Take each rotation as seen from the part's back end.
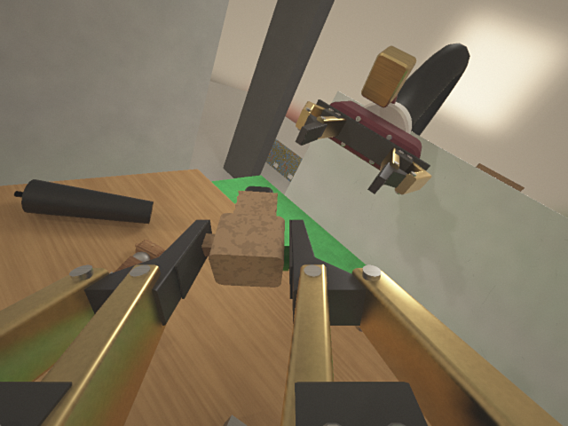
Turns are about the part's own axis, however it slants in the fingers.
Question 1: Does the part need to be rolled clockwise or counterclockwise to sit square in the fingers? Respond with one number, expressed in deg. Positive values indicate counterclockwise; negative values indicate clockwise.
5
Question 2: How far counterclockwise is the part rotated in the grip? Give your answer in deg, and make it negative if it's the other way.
-5
